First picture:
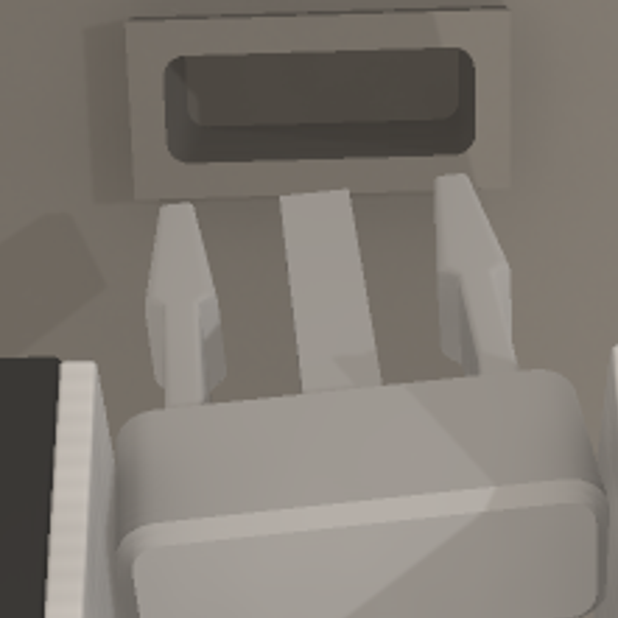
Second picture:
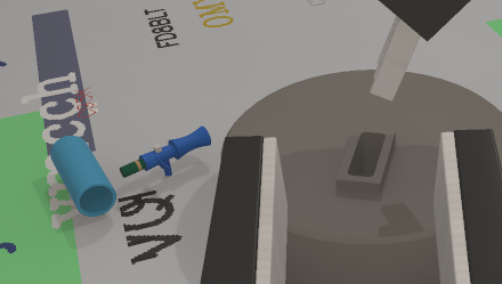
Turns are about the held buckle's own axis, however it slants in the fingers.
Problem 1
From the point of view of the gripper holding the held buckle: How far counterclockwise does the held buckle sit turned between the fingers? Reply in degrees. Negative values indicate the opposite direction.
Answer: +3
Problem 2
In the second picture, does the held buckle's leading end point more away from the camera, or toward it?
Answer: Away
